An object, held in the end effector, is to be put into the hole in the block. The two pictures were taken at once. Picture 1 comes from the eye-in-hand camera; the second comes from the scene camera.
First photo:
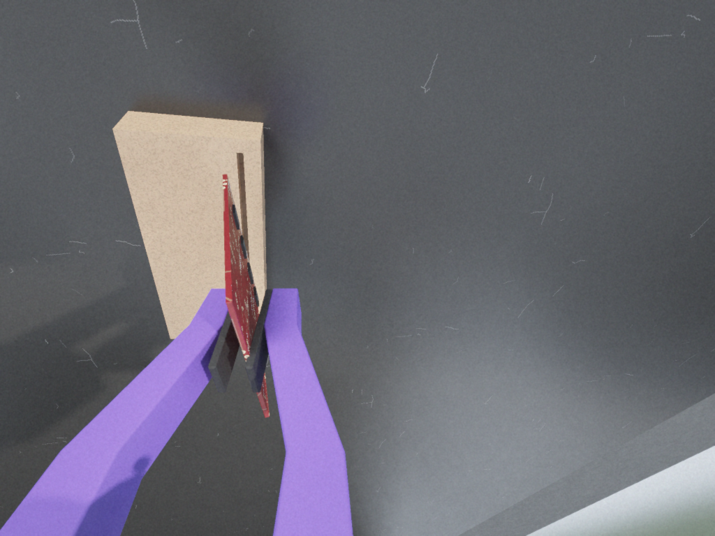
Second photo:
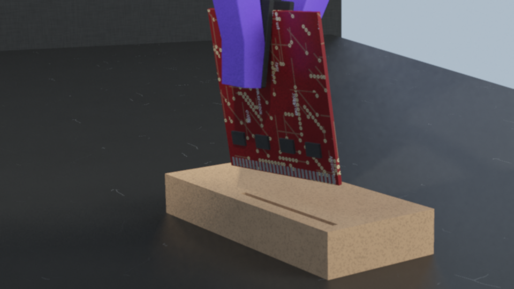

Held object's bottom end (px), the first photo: x=241, y=239
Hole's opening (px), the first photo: x=244, y=219
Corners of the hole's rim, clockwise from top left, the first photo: x=236, y=152, x=243, y=153, x=250, y=271, x=244, y=271
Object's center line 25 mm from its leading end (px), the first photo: x=244, y=280
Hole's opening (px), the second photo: x=286, y=207
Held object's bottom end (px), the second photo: x=283, y=174
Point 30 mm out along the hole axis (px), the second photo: x=285, y=132
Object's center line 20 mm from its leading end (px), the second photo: x=276, y=125
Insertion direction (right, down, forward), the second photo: [0.02, 0.98, 0.20]
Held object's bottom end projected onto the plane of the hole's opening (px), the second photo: x=284, y=207
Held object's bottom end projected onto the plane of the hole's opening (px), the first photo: x=244, y=221
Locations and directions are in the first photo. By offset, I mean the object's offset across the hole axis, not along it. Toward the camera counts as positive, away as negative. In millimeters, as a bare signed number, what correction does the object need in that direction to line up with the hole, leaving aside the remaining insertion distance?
1
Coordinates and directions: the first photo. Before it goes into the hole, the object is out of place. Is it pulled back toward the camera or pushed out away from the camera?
Pushed out
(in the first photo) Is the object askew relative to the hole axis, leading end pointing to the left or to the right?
Left
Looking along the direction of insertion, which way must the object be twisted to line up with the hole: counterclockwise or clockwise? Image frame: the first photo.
clockwise
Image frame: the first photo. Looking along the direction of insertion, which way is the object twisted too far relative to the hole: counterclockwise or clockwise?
counterclockwise
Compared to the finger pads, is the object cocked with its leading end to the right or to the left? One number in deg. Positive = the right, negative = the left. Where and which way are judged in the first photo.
-15
